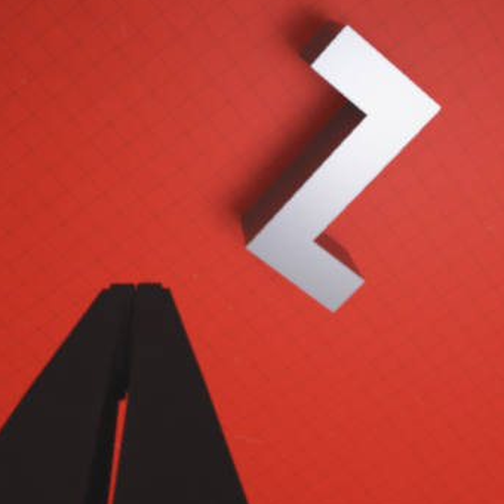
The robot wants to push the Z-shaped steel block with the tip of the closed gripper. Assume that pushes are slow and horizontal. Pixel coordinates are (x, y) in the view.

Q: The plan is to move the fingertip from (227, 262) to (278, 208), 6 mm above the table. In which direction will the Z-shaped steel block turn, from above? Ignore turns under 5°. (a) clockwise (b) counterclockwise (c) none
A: c
